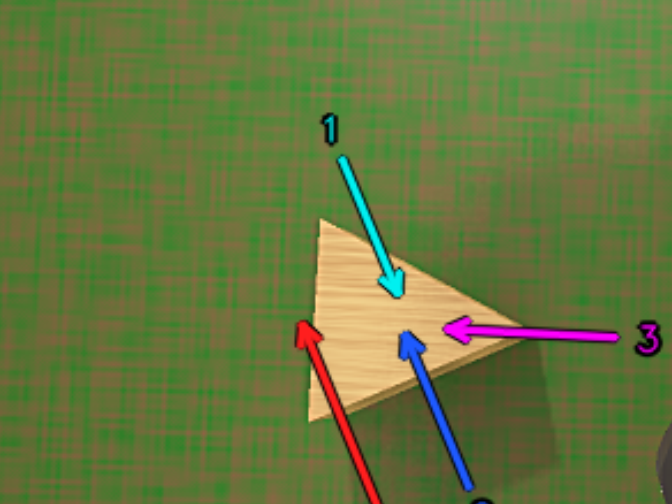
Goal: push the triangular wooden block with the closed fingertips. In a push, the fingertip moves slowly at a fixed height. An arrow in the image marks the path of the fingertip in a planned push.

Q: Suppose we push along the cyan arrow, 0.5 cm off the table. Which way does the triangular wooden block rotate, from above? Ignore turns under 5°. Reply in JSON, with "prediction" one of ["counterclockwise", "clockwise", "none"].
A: {"prediction": "counterclockwise"}
